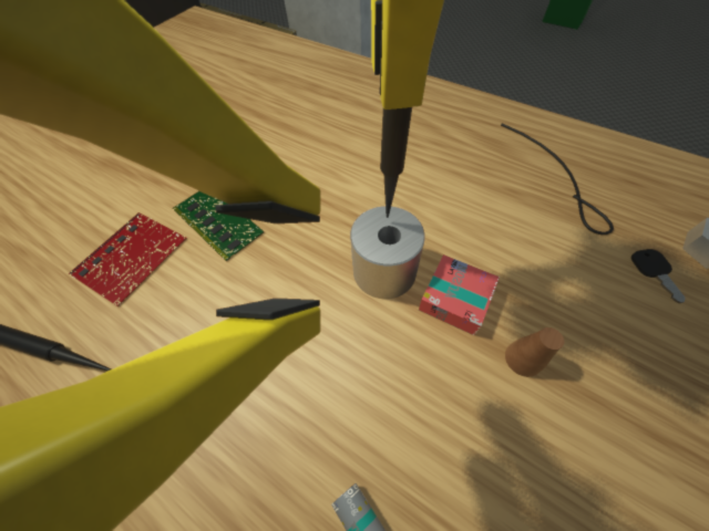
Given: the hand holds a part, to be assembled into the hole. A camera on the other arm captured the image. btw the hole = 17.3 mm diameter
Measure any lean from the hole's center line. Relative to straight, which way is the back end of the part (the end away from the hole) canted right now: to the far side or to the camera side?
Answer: Camera side

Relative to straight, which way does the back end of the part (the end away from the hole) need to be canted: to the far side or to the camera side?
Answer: Far side

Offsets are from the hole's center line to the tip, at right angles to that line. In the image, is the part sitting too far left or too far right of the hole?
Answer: Left

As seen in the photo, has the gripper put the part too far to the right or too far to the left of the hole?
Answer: It has put it too far to the left.

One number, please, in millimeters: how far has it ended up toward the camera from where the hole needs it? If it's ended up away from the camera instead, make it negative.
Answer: -12 mm
